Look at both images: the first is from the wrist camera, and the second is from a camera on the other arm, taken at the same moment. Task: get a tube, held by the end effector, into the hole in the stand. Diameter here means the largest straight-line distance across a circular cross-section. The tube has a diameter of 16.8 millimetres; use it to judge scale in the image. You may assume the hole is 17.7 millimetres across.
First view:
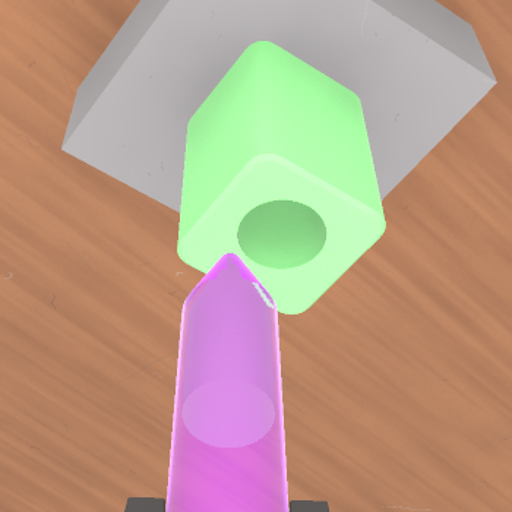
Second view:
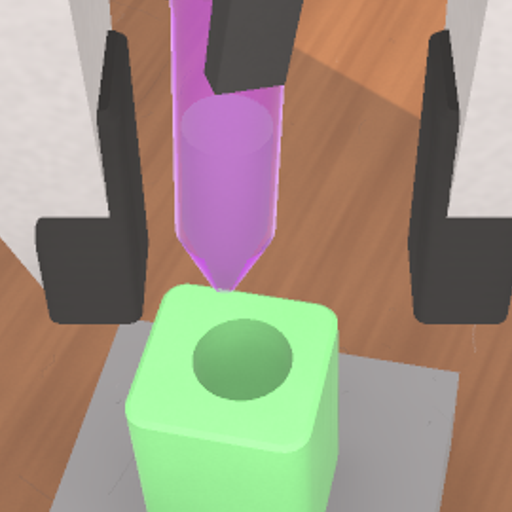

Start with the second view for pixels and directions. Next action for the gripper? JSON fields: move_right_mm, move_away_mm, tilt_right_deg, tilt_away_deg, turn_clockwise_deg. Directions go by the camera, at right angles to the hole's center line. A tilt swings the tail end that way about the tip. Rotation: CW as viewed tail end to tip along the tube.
{"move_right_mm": 1.9, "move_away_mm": -10.0, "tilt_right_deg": -5, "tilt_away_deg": -1, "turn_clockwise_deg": 0}
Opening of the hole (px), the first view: [281, 235]
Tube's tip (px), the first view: [230, 261]
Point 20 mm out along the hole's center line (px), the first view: [286, 308]
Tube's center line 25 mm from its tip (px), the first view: [229, 355]
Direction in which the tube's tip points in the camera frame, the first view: [0.02, -0.44, 0.90]
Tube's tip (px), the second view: [224, 284]
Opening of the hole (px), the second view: [242, 358]
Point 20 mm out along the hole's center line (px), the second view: [235, 287]
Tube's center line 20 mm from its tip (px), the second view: [225, 204]
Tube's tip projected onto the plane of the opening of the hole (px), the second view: [227, 315]
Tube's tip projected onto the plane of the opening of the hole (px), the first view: [230, 231]

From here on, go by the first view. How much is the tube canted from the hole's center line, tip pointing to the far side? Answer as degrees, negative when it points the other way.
+4.7

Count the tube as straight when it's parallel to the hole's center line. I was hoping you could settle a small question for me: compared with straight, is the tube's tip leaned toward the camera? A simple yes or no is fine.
No
